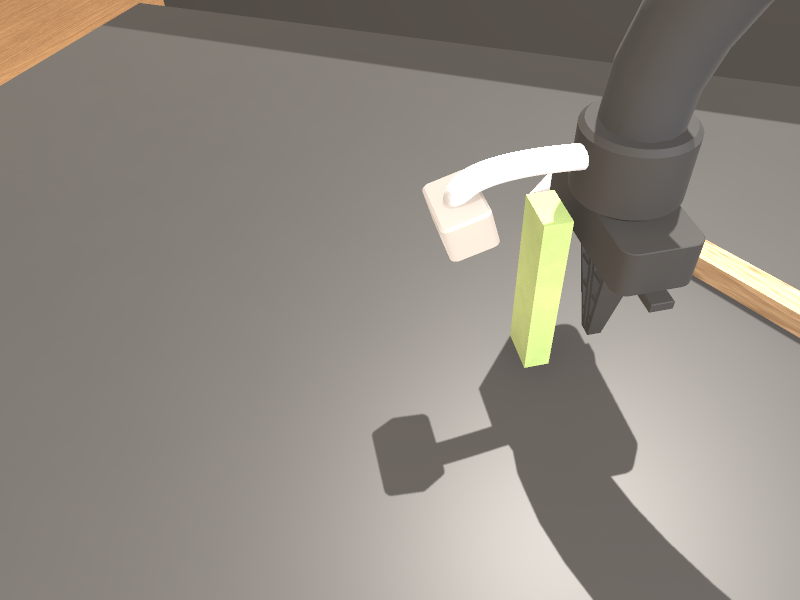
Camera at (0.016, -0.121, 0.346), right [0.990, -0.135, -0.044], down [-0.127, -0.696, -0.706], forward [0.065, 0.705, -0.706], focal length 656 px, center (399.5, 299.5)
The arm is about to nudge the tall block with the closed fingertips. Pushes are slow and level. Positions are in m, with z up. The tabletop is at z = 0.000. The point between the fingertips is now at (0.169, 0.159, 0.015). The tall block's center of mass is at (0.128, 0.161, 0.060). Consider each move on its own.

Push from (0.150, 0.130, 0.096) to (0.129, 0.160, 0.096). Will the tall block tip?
Yes

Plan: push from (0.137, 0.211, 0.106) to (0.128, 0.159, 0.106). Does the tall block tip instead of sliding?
Yes.
